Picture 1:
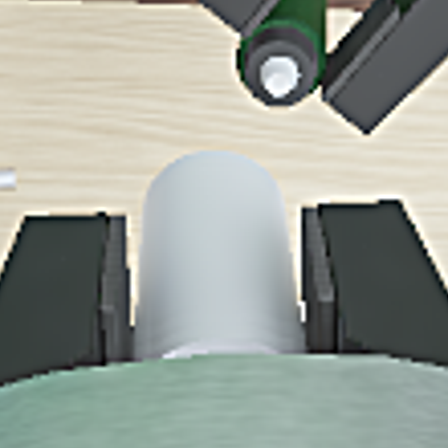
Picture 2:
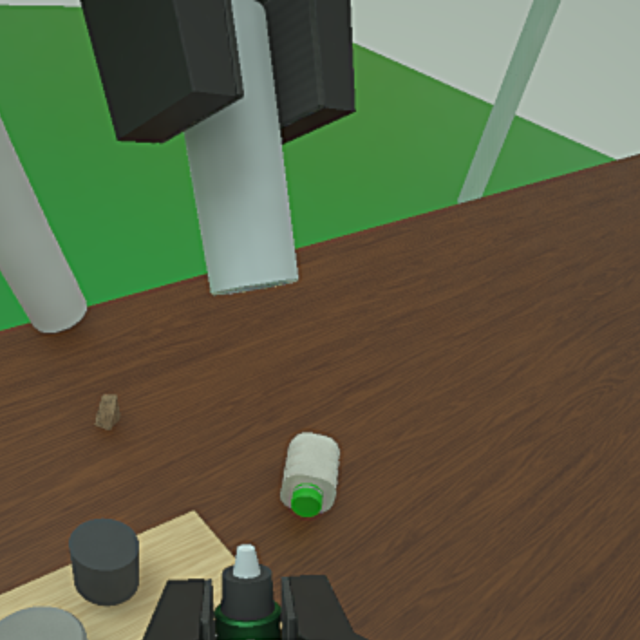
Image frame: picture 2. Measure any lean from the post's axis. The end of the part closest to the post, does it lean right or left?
It leans right.
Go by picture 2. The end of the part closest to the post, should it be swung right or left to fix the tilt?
It should be swung left.
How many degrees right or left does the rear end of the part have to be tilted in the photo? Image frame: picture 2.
8° right.
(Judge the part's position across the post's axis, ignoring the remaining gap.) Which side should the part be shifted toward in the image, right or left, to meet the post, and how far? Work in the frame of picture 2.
Left, 3 mm
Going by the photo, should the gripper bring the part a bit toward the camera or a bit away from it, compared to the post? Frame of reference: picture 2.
A bit toward the camera, 5 mm.
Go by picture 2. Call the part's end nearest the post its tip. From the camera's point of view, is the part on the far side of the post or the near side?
The far side
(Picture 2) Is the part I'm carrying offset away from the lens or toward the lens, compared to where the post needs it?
It's offset away from the lens.
